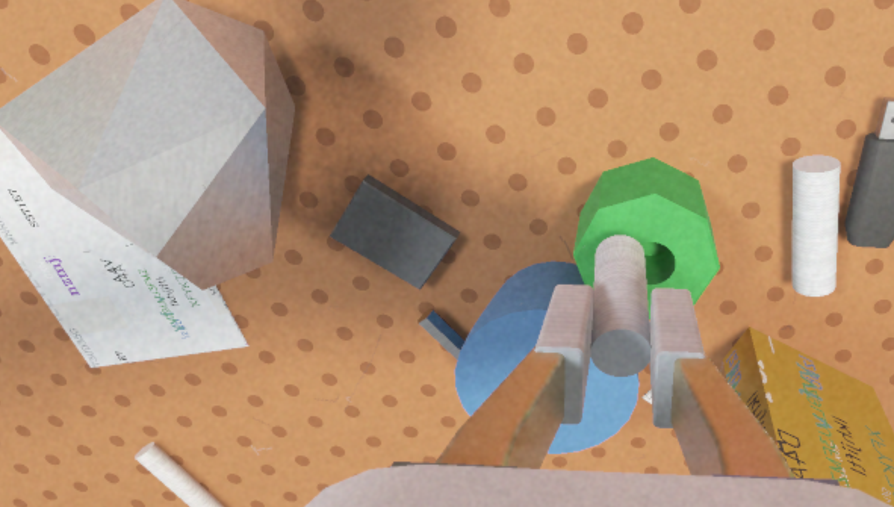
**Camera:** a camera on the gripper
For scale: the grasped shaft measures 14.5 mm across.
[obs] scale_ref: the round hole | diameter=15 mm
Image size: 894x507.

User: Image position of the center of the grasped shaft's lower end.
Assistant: (620, 256)

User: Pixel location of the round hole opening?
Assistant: (651, 263)

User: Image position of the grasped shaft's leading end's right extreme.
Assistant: (644, 256)

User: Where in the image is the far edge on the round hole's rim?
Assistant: (650, 284)

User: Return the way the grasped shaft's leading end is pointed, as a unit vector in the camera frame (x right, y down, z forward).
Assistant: [0.00, -0.52, 0.86]

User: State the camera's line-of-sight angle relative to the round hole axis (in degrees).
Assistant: 30°

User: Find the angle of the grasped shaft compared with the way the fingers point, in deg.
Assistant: 14°

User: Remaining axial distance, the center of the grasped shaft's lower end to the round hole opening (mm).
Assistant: 5.2 mm

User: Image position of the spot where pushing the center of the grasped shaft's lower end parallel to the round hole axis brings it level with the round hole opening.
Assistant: (620, 248)

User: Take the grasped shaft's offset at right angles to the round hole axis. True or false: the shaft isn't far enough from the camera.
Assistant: True

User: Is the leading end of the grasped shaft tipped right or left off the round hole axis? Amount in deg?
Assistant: Left, 2°

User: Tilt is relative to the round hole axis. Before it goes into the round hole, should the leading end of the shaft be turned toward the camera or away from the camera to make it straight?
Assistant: away

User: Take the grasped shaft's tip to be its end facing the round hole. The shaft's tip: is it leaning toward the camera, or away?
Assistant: toward
